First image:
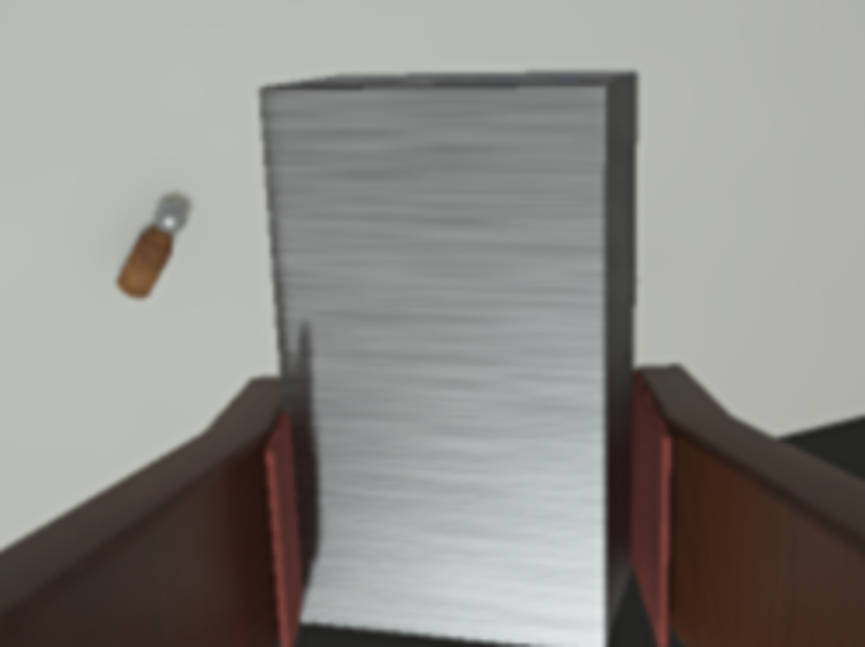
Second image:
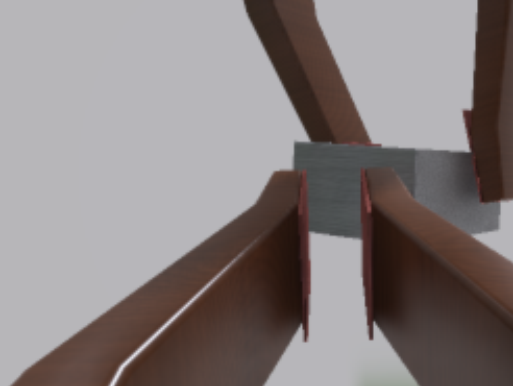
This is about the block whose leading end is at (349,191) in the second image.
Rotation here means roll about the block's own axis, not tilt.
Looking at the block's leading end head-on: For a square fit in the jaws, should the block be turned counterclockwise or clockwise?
counterclockwise
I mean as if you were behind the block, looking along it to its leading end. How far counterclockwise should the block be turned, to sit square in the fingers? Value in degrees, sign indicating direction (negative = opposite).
-15.9
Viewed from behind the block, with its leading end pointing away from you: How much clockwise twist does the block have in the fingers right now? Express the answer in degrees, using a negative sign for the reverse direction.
-15.9
